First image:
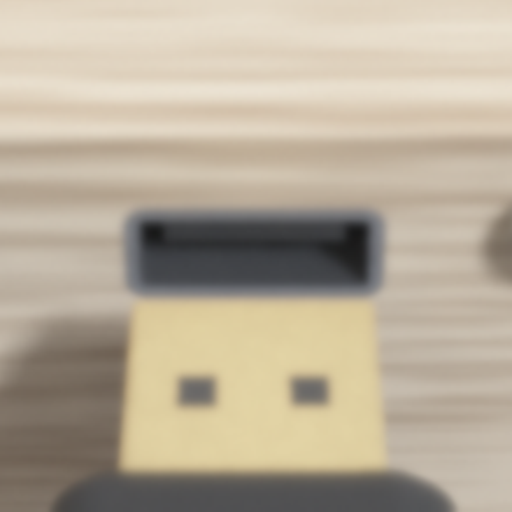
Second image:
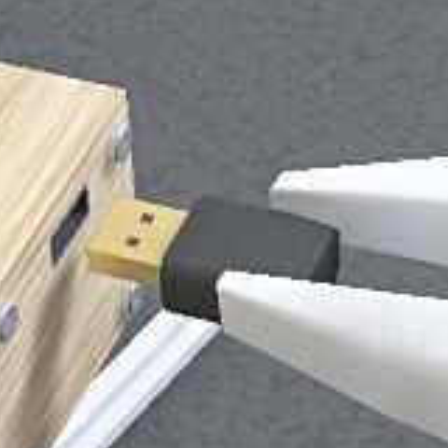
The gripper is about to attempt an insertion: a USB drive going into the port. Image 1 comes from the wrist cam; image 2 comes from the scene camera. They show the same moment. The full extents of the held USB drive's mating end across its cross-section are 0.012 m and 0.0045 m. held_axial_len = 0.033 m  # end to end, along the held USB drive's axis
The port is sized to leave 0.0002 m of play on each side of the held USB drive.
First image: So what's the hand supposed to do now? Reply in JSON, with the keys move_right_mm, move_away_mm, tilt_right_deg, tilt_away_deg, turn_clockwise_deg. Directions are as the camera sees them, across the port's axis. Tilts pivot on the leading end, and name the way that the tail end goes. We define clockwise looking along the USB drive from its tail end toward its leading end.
{"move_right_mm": 0.1, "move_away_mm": 0.1, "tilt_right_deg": 0, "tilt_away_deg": 0, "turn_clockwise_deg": 0}
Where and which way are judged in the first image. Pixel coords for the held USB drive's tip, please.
[253, 330]
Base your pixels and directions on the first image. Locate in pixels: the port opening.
[254, 253]
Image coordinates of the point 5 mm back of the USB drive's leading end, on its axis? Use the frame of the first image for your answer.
[253, 412]
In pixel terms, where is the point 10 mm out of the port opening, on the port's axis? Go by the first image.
[254, 410]
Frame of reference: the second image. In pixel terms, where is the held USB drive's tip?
[103, 233]
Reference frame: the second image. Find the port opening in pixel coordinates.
[69, 226]
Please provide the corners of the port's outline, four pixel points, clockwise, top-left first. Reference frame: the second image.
[85, 186], [88, 212], [53, 266], [50, 240]
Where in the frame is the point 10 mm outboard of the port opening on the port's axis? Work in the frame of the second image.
[134, 241]
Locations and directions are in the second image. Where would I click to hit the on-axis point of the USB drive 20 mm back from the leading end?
[235, 264]
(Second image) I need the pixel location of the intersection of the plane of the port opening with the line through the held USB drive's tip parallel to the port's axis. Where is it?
[69, 225]
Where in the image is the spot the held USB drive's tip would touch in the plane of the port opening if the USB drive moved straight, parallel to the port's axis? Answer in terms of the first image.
[253, 251]
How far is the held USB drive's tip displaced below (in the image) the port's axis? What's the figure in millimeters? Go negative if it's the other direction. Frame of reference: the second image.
0.0
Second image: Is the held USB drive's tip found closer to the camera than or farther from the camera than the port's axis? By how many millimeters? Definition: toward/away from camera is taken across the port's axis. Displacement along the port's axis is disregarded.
0.1 mm closer
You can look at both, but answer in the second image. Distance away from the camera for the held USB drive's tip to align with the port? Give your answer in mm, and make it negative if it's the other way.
0.1
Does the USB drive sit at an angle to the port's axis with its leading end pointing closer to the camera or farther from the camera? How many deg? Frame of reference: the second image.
0°
